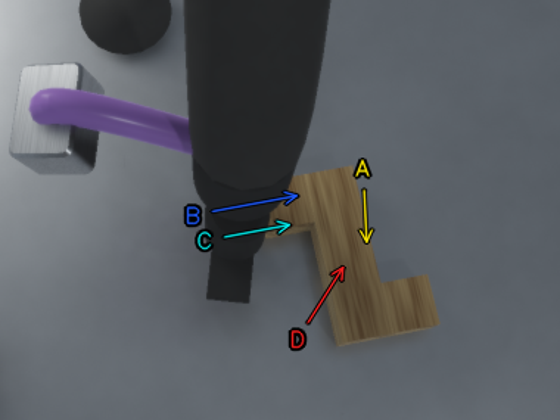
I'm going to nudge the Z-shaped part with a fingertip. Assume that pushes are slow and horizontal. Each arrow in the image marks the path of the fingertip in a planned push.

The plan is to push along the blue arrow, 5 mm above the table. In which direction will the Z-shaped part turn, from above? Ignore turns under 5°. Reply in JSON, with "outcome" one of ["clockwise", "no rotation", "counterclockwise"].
{"outcome": "clockwise"}
